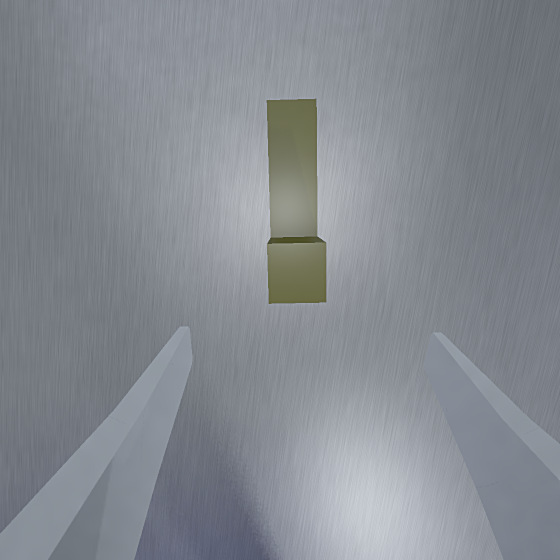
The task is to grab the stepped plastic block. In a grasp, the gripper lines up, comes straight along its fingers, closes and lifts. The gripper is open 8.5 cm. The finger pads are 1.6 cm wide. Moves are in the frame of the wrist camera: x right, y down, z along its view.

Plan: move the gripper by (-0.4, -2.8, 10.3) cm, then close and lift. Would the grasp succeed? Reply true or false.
true

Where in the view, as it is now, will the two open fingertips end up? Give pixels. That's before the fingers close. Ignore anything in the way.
(223, 271) and (358, 274)

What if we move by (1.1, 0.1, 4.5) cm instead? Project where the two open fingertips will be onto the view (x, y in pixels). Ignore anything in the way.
(236, 329) and (414, 333)

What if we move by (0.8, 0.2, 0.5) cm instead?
(216, 346) and (445, 351)
